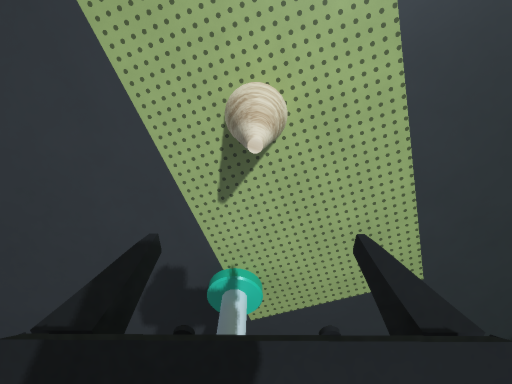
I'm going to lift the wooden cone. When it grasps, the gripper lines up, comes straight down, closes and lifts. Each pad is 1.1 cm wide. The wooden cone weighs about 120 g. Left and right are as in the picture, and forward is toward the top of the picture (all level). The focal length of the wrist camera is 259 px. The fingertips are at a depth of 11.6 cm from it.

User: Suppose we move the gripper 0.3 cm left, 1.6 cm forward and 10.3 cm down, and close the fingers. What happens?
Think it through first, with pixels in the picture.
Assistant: Open fingertips: [198, 143] and [309, 143]
Their height above the table: 11.7 cm
Way in: clear.
The fingers overlap it by 0.6 cm from their tips.
Width at the pads: 1.4 cm
Once gripped, the pads press on it about 15° from head-on.
Weight: about 120 g
Center of mass: [255, 122], 0.0 cm horizontally from the middle of where it's gripped
The pads can hold that.
Answer: It's held firmly, and lifts cleanly.
